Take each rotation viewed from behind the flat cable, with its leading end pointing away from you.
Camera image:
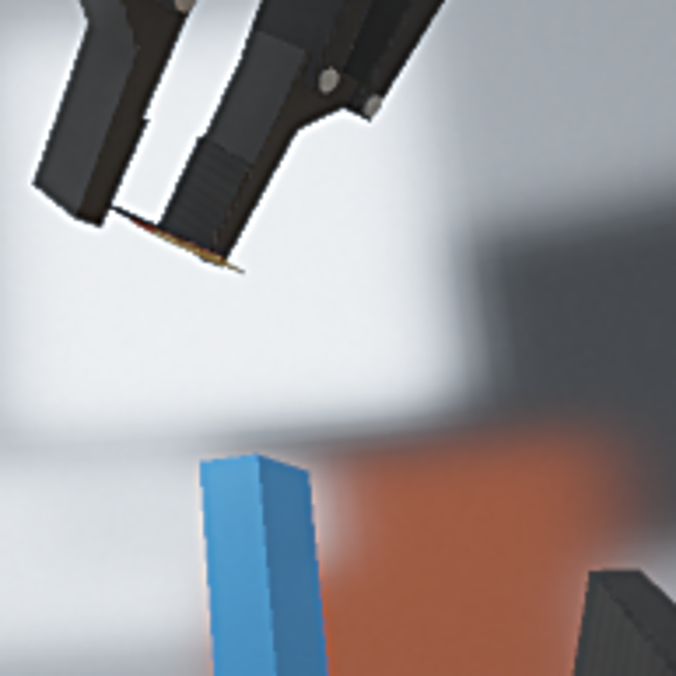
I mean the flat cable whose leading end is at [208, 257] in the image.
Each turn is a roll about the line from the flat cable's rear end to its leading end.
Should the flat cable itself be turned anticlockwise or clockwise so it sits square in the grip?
Clockwise
